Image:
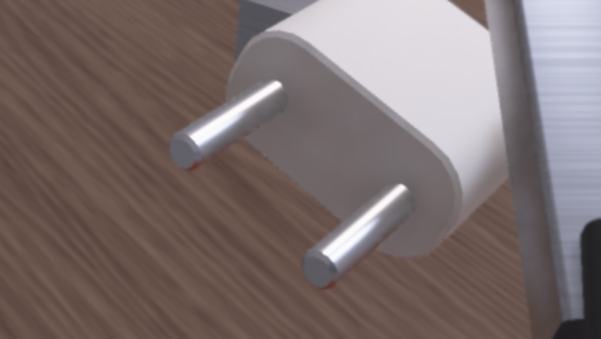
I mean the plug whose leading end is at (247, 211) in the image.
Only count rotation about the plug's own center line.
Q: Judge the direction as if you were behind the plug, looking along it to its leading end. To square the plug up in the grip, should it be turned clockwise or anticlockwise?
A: clockwise
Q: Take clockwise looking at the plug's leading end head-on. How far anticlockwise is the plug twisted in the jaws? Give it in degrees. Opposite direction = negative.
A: -22
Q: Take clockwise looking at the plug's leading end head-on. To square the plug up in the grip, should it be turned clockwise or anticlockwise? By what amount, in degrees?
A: anticlockwise, 22°
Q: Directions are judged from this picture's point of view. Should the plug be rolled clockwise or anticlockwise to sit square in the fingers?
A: anticlockwise
